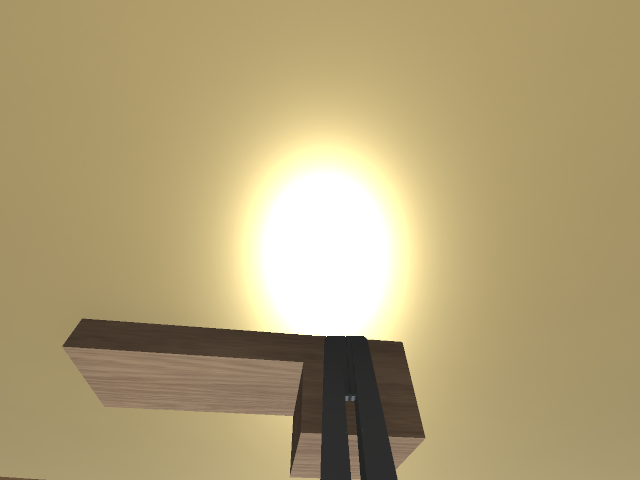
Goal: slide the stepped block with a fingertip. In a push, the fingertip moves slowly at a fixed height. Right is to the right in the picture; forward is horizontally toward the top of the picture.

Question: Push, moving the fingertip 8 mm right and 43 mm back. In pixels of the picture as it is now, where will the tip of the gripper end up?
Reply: (357, 390)

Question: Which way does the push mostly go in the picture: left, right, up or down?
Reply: down

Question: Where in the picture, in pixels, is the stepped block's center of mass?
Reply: (284, 394)

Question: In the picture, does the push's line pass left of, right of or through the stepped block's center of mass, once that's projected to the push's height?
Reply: Right of it

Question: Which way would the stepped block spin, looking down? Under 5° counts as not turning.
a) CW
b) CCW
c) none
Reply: a
